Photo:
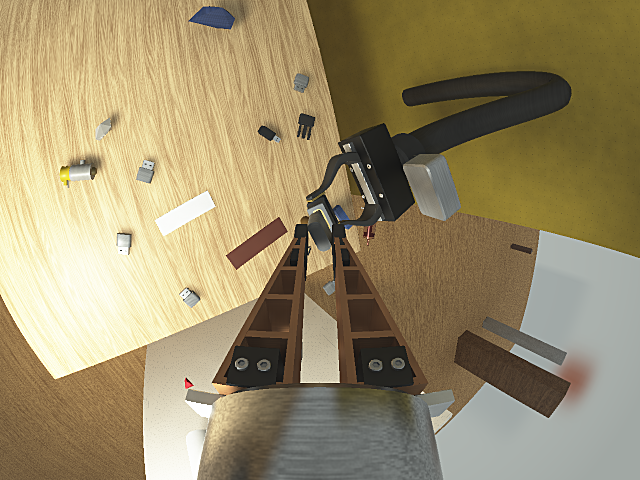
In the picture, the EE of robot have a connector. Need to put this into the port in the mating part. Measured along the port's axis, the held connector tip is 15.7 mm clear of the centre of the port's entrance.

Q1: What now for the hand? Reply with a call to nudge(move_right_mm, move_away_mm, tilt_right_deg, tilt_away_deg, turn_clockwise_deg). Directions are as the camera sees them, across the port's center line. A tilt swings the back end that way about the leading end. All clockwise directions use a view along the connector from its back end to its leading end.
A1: nudge(-0.1, 6.3, 0, 0, 0)
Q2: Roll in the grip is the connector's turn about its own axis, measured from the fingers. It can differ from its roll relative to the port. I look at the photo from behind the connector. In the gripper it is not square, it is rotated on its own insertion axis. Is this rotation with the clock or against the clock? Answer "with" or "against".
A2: against
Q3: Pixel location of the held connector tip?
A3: x=321, y=220
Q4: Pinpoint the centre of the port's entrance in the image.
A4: x=321, y=220
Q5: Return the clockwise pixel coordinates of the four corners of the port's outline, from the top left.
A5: x=313, y=212, x=320, y=209, x=329, y=228, x=323, y=231
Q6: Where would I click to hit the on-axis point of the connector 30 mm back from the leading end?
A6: x=319, y=236
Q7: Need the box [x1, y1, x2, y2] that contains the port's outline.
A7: [313, 209, 329, 231]
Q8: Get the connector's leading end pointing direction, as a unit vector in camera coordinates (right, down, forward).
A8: [0.06, -0.44, 0.90]
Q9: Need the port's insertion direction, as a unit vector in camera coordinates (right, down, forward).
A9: [0.06, -0.43, 0.90]
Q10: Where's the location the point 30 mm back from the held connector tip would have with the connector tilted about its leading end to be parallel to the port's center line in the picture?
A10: x=319, y=236
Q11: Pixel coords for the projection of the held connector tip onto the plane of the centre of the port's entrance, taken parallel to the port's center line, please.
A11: x=322, y=214
